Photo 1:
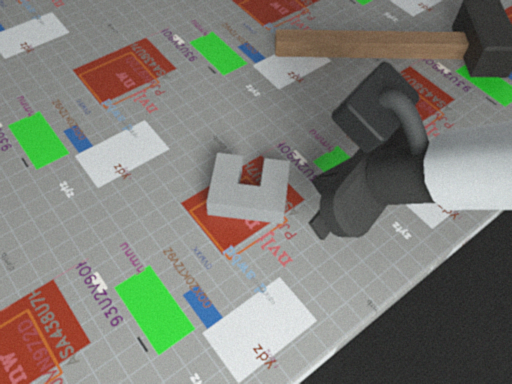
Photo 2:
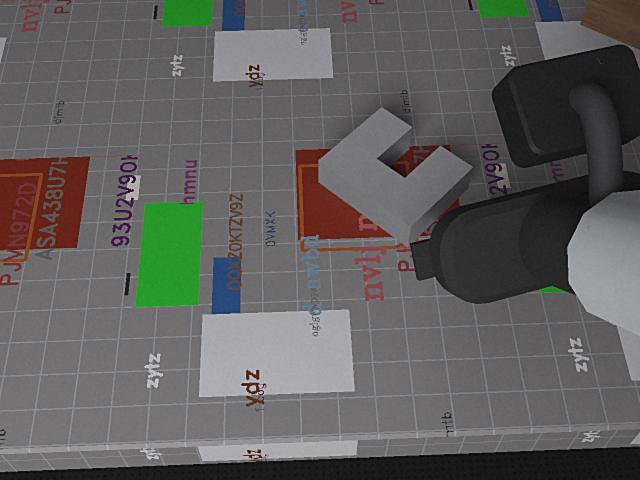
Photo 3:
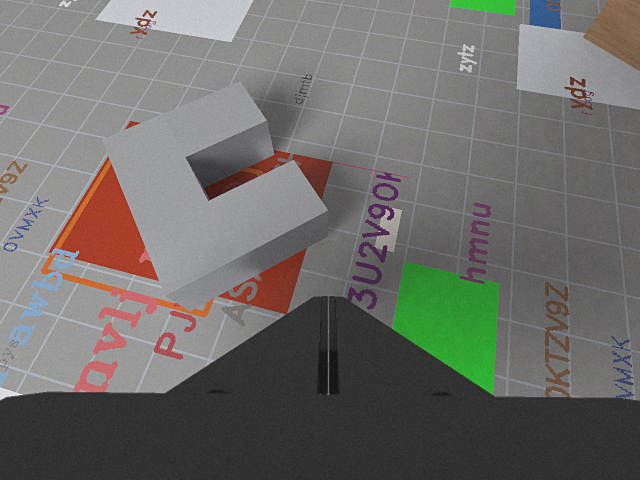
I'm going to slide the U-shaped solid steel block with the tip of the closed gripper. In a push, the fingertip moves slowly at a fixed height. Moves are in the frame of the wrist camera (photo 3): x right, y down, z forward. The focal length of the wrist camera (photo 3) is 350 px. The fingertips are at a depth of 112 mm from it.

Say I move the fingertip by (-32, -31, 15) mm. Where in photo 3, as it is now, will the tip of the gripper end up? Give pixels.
(238, 219)

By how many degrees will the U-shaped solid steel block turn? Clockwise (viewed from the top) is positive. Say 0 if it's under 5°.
0
